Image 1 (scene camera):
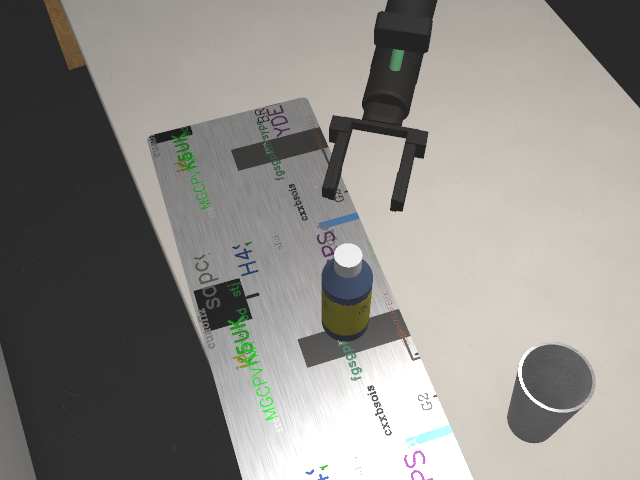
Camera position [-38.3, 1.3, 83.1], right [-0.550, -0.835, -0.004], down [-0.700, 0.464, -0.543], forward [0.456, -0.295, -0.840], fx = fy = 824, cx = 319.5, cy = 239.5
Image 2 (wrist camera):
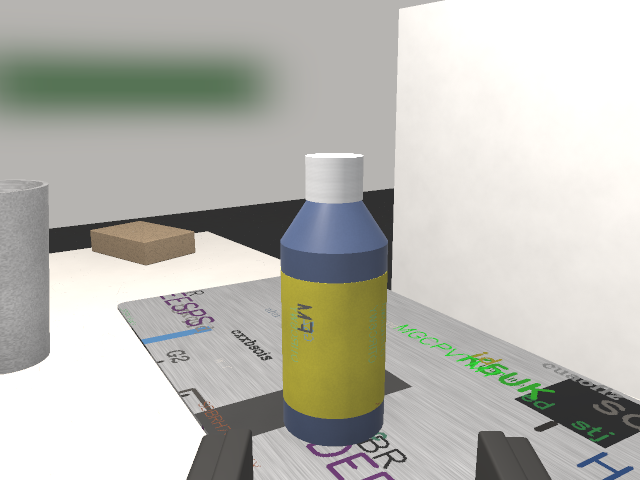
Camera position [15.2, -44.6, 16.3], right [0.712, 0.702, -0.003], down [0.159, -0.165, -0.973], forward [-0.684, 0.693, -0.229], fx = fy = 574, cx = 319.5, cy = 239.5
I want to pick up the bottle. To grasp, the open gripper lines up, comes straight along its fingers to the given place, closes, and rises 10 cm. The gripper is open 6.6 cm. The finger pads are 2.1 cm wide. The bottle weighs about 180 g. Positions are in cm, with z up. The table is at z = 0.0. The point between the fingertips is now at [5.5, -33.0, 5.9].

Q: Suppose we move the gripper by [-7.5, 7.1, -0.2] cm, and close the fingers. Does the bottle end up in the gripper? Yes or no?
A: No

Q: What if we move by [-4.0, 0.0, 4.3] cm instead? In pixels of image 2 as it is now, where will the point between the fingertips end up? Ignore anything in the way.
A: [273, 297]
